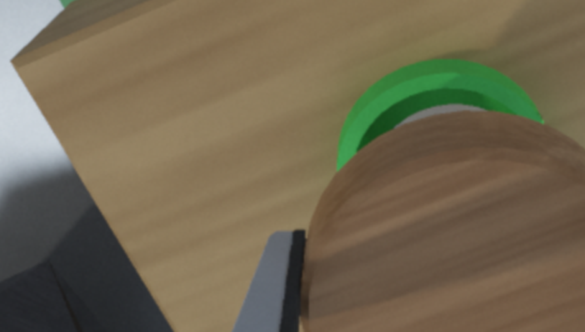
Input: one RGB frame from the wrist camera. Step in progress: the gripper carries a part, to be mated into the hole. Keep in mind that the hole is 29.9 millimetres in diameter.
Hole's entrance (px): (446, 174)
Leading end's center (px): (452, 178)
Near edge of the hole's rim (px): (429, 90)
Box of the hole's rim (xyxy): [352, 88, 539, 255]
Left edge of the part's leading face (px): (372, 193)
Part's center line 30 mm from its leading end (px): (478, 307)
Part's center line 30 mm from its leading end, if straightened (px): (478, 307)
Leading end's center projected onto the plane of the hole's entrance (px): (447, 153)
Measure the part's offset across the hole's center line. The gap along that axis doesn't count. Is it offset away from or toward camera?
Toward
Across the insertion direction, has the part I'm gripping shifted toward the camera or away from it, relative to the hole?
It has shifted toward the camera.
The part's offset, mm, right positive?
0.8 mm
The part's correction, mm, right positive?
-0.8 mm
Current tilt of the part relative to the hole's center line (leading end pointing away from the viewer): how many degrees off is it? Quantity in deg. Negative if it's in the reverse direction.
0
